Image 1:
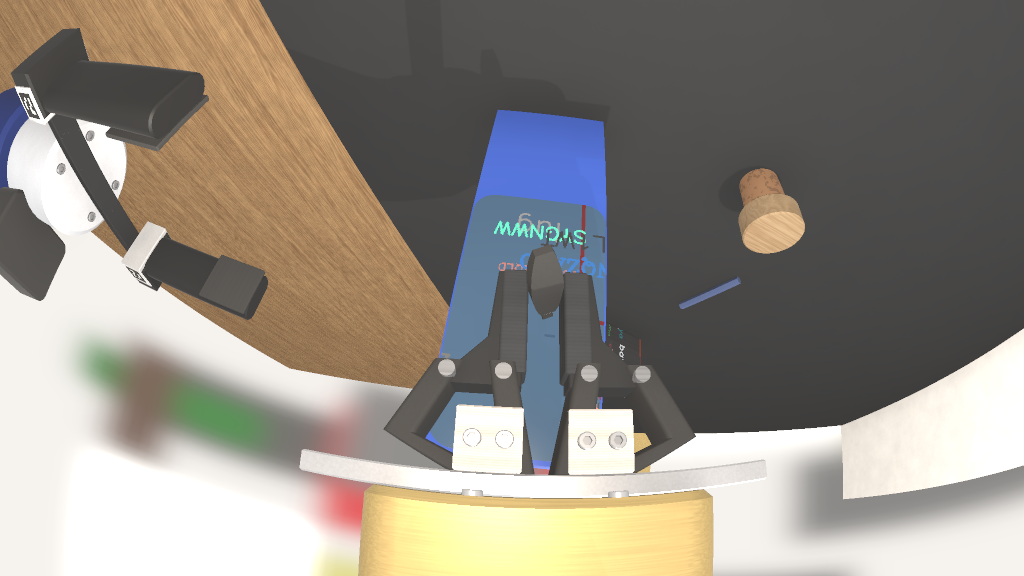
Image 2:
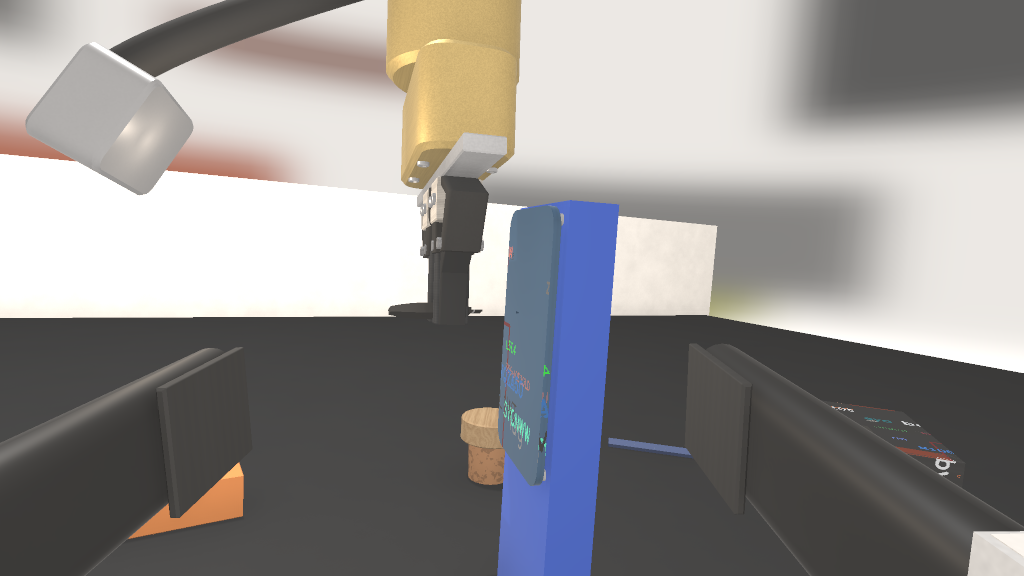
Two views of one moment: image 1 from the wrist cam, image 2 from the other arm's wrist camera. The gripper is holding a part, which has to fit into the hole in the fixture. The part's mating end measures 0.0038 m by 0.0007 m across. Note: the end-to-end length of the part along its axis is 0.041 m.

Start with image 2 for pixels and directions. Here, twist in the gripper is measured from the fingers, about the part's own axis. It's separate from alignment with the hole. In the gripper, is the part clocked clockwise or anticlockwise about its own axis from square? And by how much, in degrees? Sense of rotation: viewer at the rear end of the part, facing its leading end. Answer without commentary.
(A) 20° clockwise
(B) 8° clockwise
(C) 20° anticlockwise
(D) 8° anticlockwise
C
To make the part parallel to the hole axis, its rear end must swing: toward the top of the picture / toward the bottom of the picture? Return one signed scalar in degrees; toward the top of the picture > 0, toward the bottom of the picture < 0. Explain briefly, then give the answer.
Leading end at (480, 311)
30 mm back along its center line: (415, 310)
If it were straight, that would be at (413, 309)
The difference has a component of 0.9 px toward the bottom of the picture
At about 2.32 px/mm, that's 0.9 / 2.32 = 0.4 mm
Its rear end leans asin(0.4 / 30) = 1° that way, so its leading end points toward the top of the picture
=> 1
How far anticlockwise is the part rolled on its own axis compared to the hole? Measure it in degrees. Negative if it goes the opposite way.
25
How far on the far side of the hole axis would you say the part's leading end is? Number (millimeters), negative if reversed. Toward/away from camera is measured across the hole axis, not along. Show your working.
Image 2: leading end at (480, 311), hole at (517, 312)
Image 1: leading end at (547, 317), hole at (549, 335)
Let g be the gap along the axis, d the offset away from image 2's camera, and s the offset downward in image 2
s ≈ -0.1 mm
In image 2 it looks 16.4 mm out along the axis: 0.96 g + 0.29 d = 16.4
In image 1 it looks -2.5 mm across the axis (right is positive): 0.96 d - 0.29 s = -2.5
Solving: g = 17.9 mm, d = -2.6 mm
=> -2.6
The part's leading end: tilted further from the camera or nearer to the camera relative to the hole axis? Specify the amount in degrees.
further, 7°
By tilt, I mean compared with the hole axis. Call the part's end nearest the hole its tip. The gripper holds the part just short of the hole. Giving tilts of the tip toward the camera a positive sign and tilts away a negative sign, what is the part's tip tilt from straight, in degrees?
-7°
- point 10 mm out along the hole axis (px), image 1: (552, 325)
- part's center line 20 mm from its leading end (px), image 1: (545, 289)
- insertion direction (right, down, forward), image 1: [-0.02, 0.47, 0.88]
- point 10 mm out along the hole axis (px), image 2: (496, 312)
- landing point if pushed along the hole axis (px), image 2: (519, 312)
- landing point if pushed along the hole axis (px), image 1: (542, 336)
